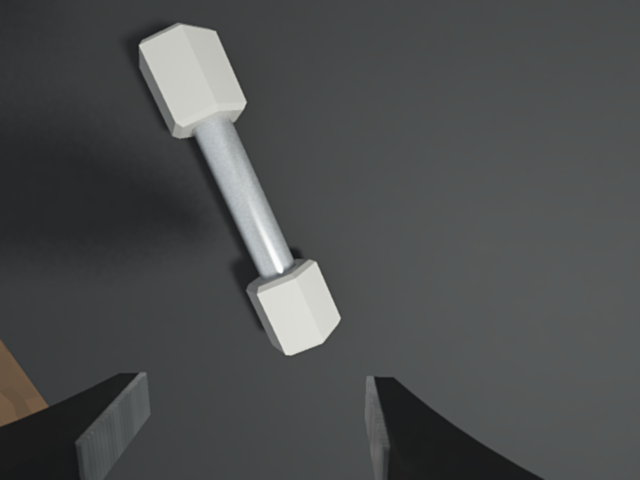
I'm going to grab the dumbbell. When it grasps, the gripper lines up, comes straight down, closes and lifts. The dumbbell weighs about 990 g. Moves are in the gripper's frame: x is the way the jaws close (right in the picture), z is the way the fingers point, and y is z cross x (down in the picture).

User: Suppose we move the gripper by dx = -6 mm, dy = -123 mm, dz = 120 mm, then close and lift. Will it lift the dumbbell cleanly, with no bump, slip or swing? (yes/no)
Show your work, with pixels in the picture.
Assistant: Open fingertips: [225, 68] and [337, 68]
Their height above the table: 27 mm
Way in: a finger hits the dumbbell at [203, 73].
Answer: no
